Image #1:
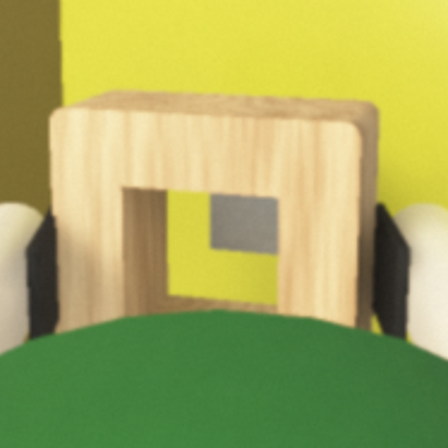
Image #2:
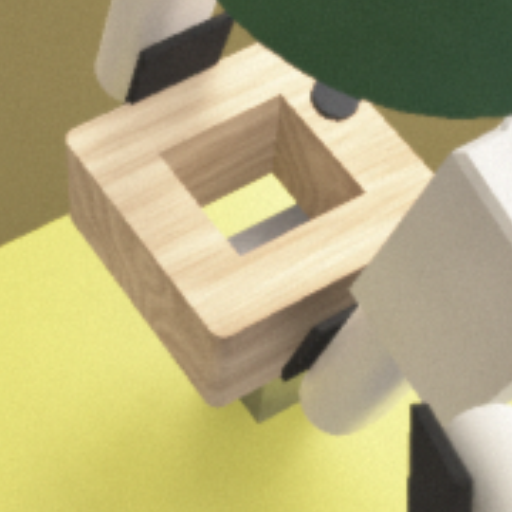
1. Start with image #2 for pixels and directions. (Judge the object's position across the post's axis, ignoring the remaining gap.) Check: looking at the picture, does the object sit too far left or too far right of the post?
Too far left
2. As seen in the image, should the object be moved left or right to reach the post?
Right
